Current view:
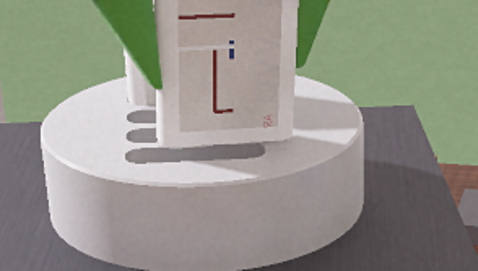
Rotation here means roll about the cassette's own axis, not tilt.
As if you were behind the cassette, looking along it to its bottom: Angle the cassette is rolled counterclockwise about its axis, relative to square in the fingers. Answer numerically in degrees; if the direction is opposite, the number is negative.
-8

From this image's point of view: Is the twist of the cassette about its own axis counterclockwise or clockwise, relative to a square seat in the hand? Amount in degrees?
8° clockwise

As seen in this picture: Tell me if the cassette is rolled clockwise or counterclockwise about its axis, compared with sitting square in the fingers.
Clockwise
